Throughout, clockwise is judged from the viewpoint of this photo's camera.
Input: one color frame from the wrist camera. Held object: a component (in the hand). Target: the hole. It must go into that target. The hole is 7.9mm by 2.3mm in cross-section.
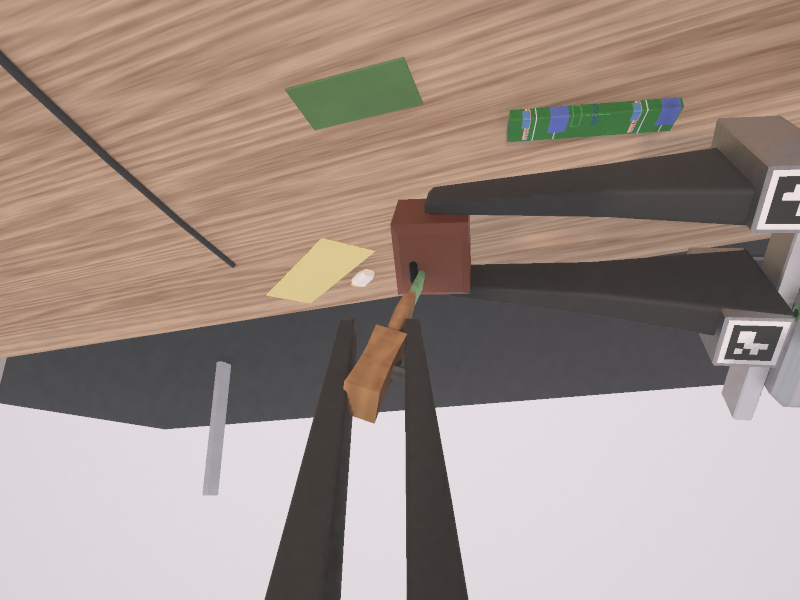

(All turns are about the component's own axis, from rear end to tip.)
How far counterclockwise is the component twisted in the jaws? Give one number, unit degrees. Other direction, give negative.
-8.3

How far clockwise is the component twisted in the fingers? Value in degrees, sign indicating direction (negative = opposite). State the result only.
8.3
